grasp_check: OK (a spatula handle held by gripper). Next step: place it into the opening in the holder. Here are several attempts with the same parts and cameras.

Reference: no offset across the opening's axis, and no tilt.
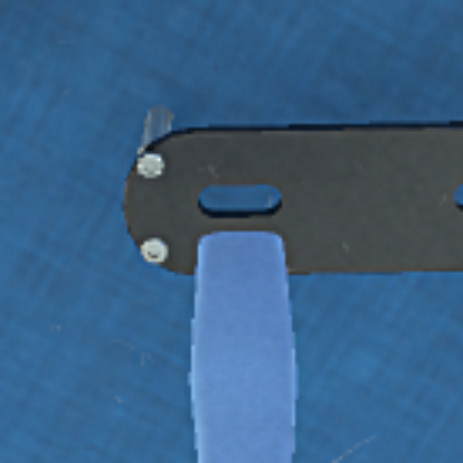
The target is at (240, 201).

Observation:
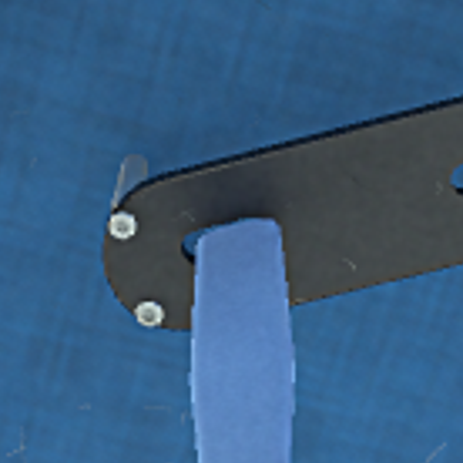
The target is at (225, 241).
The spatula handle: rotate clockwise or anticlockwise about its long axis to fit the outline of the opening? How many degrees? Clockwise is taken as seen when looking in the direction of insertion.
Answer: 0°
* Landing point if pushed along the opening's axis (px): (238, 231)
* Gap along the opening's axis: 0 mm

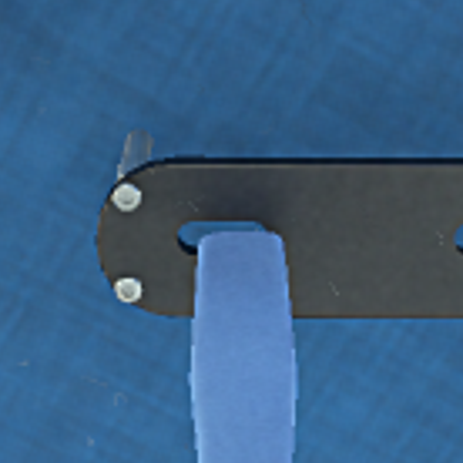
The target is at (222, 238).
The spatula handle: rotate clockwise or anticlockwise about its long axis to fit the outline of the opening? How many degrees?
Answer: Clockwise, 1°
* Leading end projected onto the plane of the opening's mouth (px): (240, 239)
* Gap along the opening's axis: 0 mm

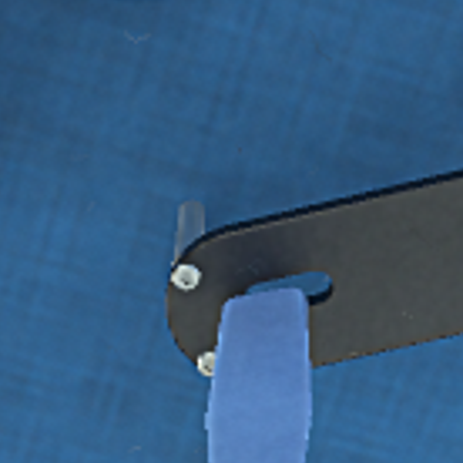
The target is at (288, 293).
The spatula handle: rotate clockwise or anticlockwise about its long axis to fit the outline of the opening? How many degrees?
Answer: Anticlockwise, 3°
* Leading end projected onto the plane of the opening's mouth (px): (264, 299)
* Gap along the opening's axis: 0 mm

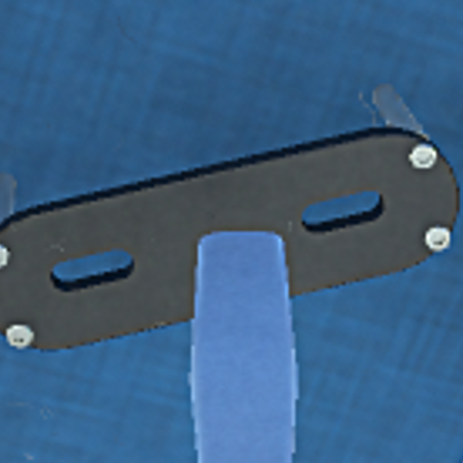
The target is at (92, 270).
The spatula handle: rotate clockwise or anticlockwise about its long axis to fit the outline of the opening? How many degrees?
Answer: Anticlockwise, 11°
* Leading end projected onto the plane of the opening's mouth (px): (230, 200)
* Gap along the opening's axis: 18 mm

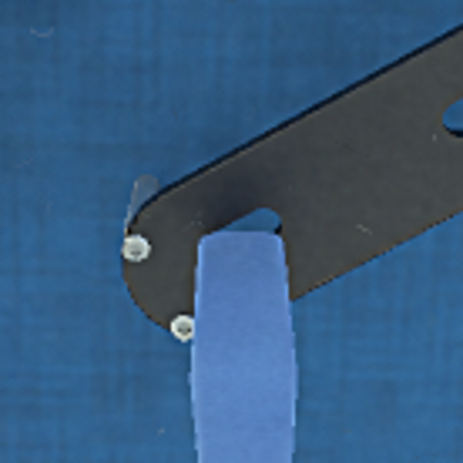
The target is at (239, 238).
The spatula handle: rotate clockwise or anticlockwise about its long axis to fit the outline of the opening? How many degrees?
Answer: Anticlockwise, 29°
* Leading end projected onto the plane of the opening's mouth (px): (240, 237)
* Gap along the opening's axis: 1 mm

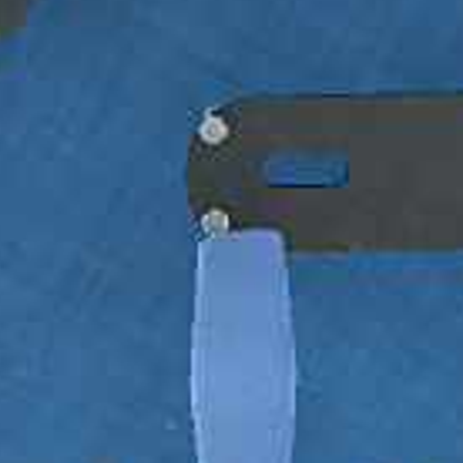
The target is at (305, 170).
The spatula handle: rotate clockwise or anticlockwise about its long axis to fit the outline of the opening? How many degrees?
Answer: Clockwise, 6°
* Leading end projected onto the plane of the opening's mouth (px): (241, 229)
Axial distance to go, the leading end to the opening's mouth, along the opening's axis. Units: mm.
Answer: Can't tell exactly when looking along the axis: about 1 to 28 mm. A look from the side would help.
